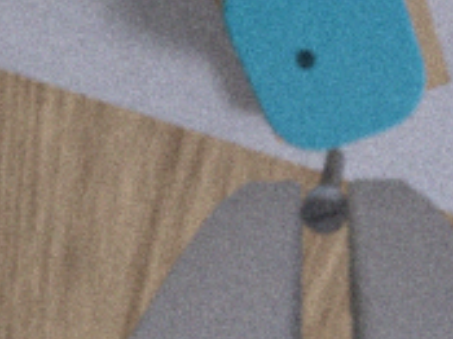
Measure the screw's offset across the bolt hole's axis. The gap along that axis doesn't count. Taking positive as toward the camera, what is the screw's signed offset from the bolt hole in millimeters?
-0.9 mm
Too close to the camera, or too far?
Too far.
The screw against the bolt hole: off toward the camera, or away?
away
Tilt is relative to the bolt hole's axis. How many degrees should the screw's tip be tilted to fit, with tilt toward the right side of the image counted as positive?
-6°
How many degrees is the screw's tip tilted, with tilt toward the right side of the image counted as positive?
6°
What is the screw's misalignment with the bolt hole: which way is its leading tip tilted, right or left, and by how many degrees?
Right, 6 degrees
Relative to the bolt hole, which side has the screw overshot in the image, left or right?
Right
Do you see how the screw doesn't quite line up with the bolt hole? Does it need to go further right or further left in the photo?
It needs to go further left.
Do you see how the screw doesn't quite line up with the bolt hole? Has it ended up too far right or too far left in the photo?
It's ended up too far right.
